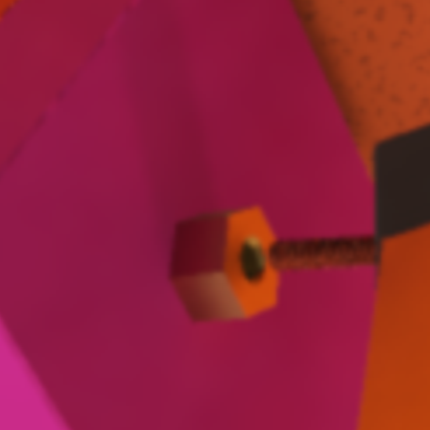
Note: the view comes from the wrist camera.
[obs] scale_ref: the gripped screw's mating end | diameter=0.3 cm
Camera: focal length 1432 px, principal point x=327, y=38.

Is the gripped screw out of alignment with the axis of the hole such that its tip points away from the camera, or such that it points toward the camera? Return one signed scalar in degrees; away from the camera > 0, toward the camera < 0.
-1
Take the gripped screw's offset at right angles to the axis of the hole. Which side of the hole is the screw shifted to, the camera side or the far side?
The far side, 2.3 mm.
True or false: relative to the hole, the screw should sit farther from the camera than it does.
False
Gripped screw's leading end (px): x=274, y=255
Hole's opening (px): x=253, y=260
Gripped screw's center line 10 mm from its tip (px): x=368, y=250
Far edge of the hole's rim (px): x=262, y=259
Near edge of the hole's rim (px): x=243, y=262
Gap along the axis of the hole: 1.1 mm
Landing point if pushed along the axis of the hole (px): x=264, y=256
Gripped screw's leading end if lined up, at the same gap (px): x=262, y=259
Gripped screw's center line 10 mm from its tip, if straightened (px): x=366, y=245
